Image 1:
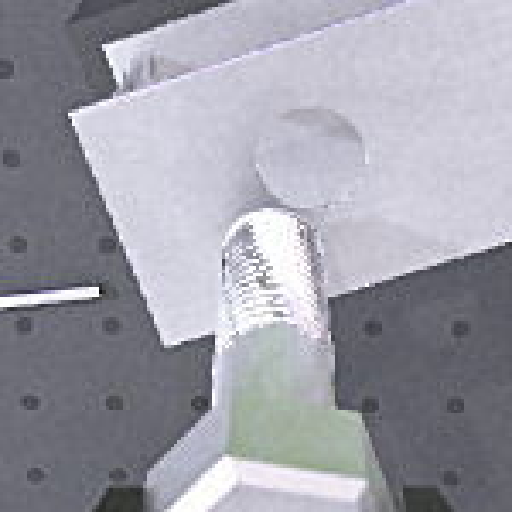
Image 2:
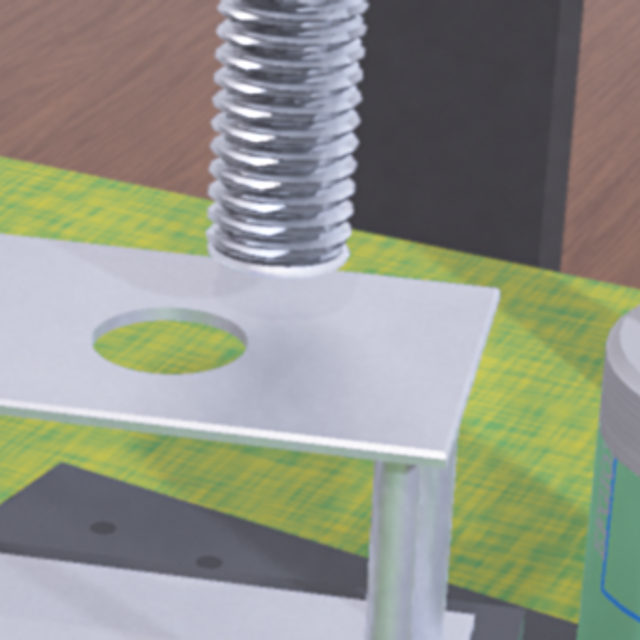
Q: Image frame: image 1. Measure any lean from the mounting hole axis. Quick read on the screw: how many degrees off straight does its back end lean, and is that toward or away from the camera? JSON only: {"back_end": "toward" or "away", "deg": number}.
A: {"back_end": "away", "deg": 4}
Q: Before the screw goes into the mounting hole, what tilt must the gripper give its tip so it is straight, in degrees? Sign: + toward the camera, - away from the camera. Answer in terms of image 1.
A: -4°
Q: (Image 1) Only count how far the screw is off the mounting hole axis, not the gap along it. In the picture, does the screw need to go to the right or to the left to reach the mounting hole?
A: It needs to go to the right.
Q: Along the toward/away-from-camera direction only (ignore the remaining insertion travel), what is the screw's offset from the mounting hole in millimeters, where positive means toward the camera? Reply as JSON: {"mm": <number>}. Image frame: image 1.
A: {"mm": -12.7}
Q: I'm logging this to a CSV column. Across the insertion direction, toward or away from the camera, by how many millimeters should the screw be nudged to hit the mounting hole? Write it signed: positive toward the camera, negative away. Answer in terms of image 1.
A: 12.7
